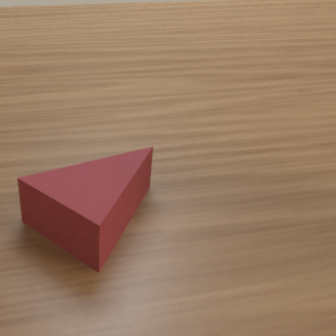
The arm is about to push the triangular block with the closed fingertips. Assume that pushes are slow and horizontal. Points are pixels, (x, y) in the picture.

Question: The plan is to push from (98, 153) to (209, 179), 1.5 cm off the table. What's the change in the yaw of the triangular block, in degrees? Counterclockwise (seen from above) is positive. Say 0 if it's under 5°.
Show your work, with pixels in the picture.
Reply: In the picture, it goes mostly right.
The center of mass is at (92, 202). Projected to the push's height, it's at (92, 194).
The push's line passes above the center of mass.
Pushing right, above the center of mass, turns it clockwise.
Answer: -29
